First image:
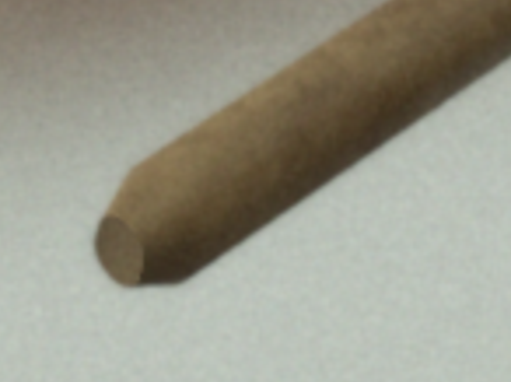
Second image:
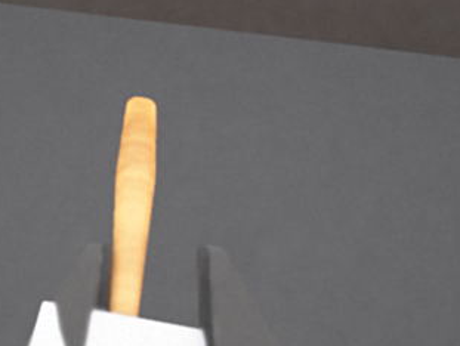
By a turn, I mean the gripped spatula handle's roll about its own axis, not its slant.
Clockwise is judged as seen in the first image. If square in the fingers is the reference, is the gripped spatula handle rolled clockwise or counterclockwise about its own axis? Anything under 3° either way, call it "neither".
Counterclockwise

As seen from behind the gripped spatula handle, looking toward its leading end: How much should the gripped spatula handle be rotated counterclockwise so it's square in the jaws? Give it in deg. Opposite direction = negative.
12

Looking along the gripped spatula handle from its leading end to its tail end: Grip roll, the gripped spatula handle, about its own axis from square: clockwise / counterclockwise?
Counterclockwise

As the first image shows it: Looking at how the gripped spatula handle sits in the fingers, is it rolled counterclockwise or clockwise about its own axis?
Counterclockwise
